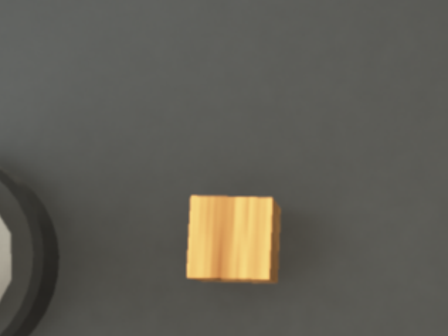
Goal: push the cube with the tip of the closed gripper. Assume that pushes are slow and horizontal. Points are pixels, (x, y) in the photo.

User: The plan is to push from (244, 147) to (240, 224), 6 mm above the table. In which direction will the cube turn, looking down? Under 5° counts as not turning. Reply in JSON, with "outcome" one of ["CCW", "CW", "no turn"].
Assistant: {"outcome": "no turn"}
